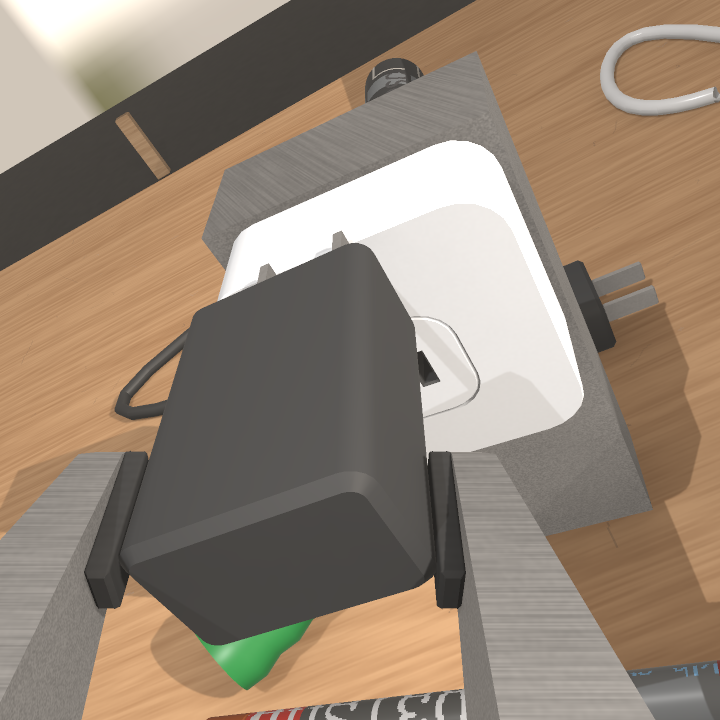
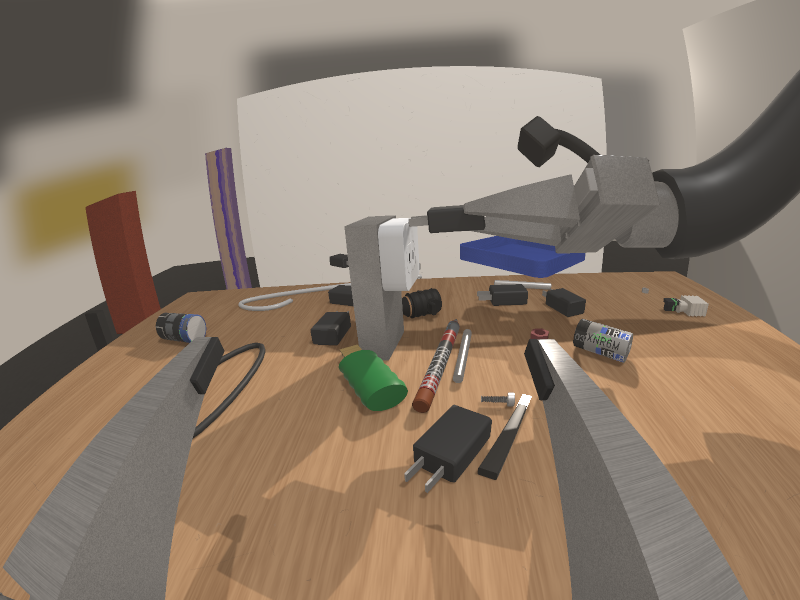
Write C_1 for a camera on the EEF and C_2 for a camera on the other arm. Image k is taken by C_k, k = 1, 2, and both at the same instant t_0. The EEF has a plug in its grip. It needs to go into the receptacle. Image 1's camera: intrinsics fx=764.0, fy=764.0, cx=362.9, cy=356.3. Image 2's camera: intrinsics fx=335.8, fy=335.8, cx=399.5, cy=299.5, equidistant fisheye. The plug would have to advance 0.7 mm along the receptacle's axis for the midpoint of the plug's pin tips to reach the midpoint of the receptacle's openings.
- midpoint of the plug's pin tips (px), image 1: (310, 263)
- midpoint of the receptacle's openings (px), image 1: (389, 380)
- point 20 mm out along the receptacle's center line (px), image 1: (388, 467)
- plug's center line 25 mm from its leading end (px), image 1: (299, 363)
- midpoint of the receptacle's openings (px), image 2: (411, 256)
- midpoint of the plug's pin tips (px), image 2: (409, 221)
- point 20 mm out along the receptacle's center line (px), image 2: (435, 256)
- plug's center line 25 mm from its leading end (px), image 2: (441, 219)
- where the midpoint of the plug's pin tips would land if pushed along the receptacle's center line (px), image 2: (409, 221)
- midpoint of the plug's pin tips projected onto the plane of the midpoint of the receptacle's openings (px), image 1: (310, 260)
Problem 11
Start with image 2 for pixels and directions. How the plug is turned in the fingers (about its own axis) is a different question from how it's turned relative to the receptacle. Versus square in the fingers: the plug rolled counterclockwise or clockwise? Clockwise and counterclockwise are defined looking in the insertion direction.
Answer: counterclockwise
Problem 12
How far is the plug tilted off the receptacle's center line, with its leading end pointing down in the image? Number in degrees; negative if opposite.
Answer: 4
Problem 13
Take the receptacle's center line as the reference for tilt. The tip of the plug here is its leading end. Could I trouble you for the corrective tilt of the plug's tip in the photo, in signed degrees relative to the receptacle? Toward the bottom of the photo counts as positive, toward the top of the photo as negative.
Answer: -4°
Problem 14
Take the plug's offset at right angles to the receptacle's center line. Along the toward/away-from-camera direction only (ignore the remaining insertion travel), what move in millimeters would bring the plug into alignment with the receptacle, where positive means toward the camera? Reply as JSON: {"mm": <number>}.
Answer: {"mm": -5}
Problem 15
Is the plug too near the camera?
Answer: Yes
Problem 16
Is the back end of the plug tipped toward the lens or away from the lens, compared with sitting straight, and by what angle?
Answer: Away from the lens, 3°
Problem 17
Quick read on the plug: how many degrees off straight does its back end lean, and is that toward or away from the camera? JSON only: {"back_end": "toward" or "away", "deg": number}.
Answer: {"back_end": "away", "deg": 3}
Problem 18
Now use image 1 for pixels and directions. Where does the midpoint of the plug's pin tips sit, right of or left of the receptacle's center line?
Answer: left
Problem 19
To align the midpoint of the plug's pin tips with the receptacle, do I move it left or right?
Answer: right
